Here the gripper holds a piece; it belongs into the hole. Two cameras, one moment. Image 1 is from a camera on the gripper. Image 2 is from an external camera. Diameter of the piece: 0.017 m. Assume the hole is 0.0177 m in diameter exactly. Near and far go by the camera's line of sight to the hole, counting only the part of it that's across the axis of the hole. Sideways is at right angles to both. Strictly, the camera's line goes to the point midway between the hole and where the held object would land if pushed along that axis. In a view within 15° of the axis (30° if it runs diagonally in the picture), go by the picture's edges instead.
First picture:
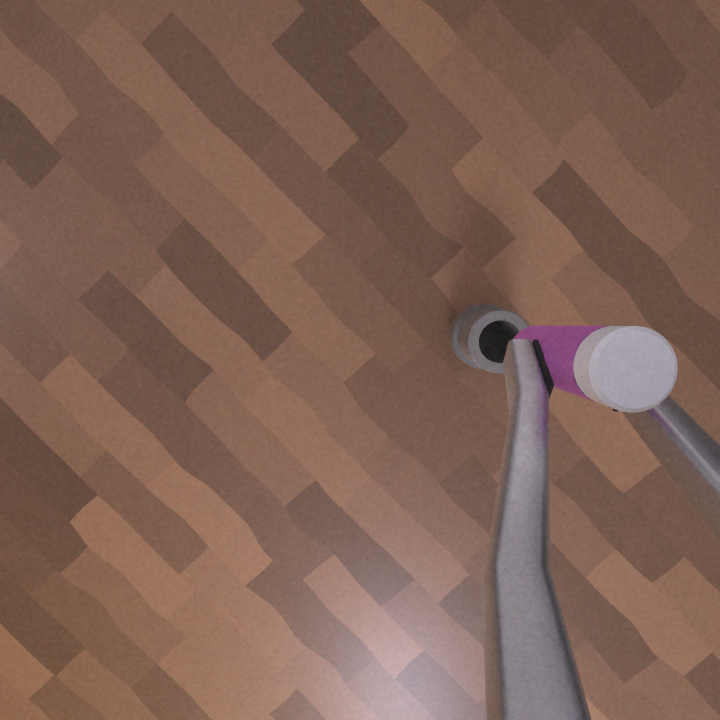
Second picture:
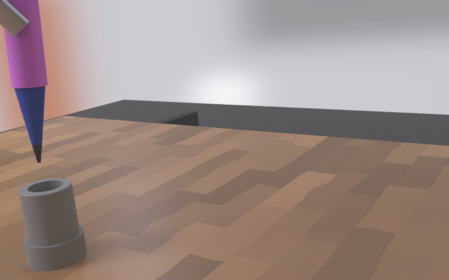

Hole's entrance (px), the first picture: (500, 341)
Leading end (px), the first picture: (508, 346)
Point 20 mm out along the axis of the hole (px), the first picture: (513, 345)
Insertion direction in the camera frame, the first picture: [0.02, -0.10, 0.99]
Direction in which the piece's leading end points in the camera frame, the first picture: [0.04, -0.06, 1.00]
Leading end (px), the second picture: (39, 162)
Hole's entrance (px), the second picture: (45, 186)
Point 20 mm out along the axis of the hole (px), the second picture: (38, 148)
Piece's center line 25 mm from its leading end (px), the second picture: (33, 113)
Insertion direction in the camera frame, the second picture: [0.08, 0.96, 0.25]
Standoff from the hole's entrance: 13 mm
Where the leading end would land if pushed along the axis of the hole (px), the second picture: (43, 186)
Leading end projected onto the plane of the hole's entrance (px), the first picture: (500, 344)
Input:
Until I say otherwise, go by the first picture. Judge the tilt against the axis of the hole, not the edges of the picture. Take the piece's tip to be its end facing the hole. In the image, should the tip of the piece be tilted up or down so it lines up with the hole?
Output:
up
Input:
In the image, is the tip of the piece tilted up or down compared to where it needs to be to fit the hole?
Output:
down
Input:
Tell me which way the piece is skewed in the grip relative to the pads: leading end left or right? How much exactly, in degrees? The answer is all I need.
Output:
Right, 2 deg
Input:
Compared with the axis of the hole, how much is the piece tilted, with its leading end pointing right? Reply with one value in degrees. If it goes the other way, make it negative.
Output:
+1
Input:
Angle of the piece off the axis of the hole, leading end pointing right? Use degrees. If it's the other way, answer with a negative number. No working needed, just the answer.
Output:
+1
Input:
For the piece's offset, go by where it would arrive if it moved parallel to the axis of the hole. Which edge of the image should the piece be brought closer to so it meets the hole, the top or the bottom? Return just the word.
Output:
top
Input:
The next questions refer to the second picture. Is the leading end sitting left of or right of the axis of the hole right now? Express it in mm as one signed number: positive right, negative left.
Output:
-1
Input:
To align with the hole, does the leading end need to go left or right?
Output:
Right
